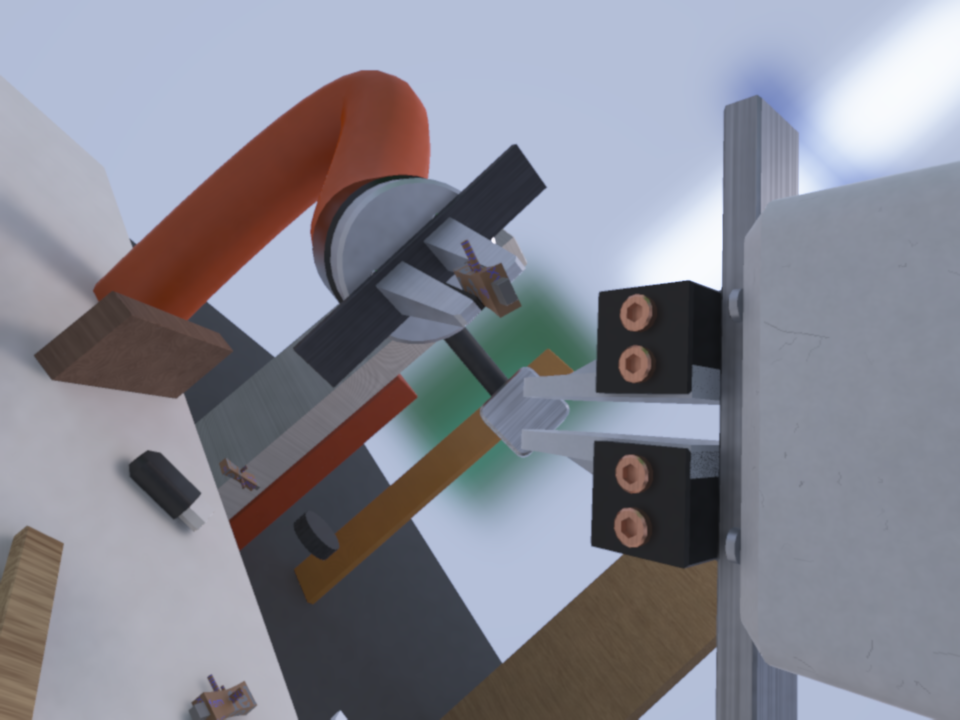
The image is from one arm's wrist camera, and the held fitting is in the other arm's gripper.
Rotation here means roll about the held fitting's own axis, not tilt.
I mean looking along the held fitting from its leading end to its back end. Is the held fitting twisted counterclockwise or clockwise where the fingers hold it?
clockwise

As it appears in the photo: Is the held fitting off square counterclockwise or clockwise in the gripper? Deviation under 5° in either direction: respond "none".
clockwise

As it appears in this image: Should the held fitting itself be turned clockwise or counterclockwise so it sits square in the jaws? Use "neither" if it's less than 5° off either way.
counterclockwise

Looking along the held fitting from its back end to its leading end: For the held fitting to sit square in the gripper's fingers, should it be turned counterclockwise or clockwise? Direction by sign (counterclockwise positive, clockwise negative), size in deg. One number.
-15
